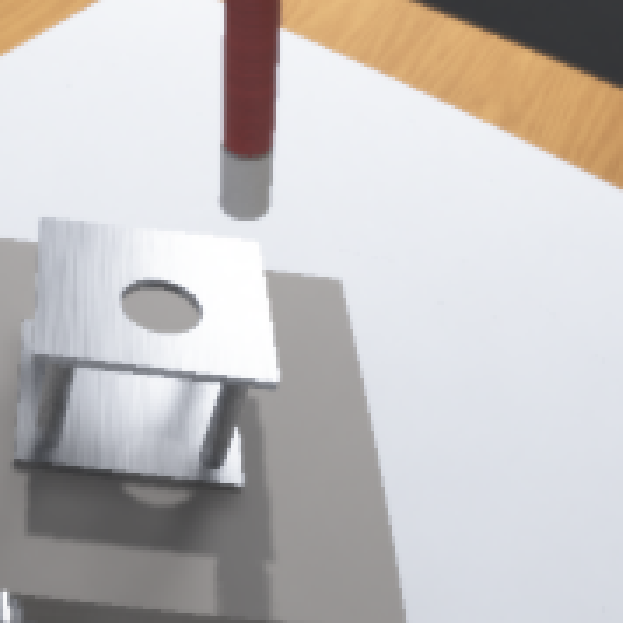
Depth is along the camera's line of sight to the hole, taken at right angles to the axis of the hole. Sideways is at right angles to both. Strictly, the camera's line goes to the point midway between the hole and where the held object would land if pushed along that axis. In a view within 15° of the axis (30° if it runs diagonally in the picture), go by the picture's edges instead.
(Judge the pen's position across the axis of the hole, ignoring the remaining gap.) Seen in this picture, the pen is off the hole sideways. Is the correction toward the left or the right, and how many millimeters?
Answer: Toward the left, 10 mm
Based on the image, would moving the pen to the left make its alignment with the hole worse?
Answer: No
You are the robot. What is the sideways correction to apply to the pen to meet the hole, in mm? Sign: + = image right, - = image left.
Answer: -10 mm
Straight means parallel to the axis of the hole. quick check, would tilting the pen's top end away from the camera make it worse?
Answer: no
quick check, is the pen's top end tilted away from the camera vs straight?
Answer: no
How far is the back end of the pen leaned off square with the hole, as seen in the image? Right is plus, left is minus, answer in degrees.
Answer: -8°
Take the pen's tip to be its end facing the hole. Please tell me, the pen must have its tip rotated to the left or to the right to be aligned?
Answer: To the left.
